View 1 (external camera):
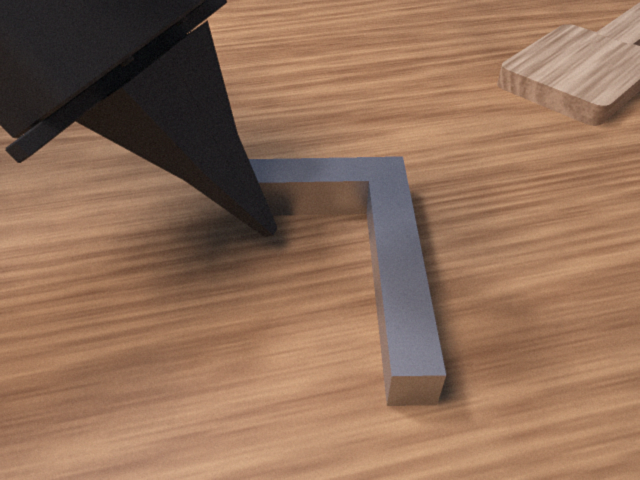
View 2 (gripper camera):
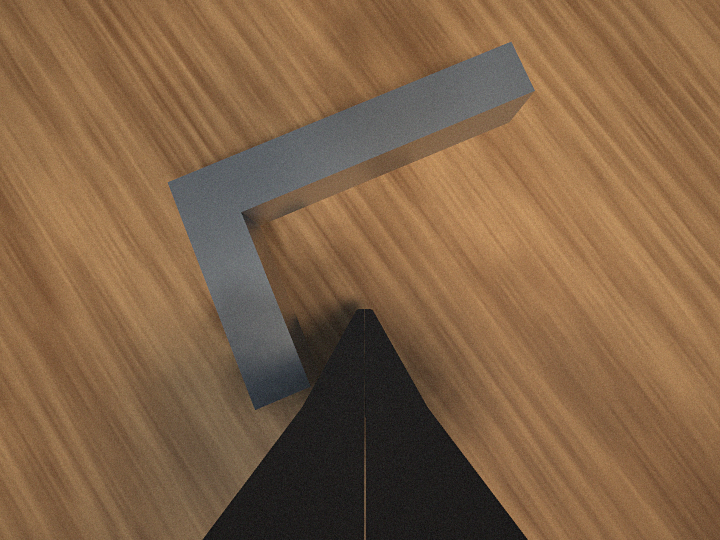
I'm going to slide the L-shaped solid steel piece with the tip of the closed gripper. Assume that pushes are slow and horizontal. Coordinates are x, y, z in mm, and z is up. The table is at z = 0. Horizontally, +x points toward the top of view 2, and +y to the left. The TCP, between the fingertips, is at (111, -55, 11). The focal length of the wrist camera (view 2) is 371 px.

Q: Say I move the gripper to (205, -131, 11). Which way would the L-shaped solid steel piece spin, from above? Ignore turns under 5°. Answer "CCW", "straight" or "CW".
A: straight
